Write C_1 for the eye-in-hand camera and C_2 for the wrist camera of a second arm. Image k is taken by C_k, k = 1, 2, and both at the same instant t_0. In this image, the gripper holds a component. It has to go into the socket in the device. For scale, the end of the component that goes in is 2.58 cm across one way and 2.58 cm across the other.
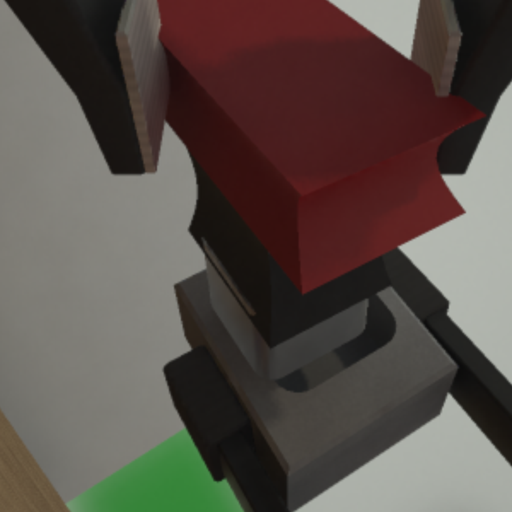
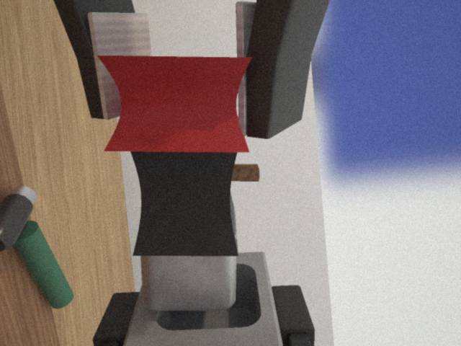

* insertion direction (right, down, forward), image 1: [0.00, 0.68, 0.74]
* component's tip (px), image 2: (192, 286)
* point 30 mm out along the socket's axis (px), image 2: (203, 203)
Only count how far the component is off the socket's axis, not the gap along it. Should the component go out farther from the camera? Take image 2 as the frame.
No
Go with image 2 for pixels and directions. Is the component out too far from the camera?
Yes
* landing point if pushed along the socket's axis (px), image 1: (287, 319)
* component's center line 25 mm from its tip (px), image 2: (190, 208)
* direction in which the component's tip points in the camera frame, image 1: [0.01, 0.76, 0.65]
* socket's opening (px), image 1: (310, 311)
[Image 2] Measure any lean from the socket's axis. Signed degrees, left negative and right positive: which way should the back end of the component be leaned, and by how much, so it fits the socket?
-3°
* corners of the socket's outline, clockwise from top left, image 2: (167, 266), (254, 262), (263, 326), (152, 331)
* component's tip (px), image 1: (287, 314)
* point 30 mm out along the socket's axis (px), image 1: (314, 227)
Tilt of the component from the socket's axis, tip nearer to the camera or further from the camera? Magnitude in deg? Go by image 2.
6° nearer
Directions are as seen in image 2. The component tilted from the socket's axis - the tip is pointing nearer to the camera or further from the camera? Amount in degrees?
6° nearer
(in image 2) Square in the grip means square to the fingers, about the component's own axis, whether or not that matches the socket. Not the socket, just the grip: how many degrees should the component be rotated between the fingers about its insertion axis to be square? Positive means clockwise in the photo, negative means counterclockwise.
31°
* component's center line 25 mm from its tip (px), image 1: (285, 233)
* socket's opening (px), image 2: (209, 293)
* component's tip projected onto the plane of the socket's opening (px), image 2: (192, 291)
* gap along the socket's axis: 2 mm
